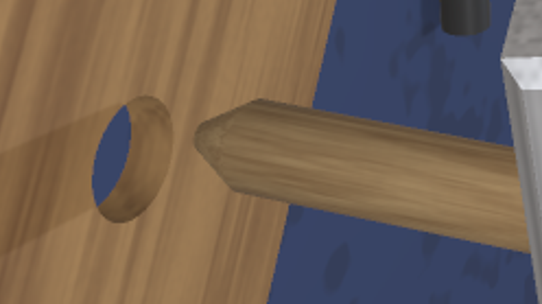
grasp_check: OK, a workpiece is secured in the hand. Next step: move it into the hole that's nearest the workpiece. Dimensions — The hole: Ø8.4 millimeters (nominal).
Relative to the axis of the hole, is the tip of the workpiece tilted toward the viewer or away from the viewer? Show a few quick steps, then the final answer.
If it were straight, the workpiece would be seen about 57° from end-on
It's seen about 59° from end-on
Its back end leans 59 - 57 = 2° away from the viewer, so its tip points toward the viewer
=> Toward
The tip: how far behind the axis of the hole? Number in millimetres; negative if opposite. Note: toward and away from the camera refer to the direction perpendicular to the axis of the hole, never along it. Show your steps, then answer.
Tip at [201, 135], hole at [134, 159]
Gap along the axis ≈ 3.1 mm
Pushed straight in, it lands at [162, 129]
Its miss has a component of 20.0 px away from the viewer
Scale that way ≈ 8.65 px/mm
Offset = 20.0 / 8.65 = 2.3 mm
=> 2.3
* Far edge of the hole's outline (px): [169, 164]
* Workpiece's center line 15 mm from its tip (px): [399, 175]
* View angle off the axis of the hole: 56°
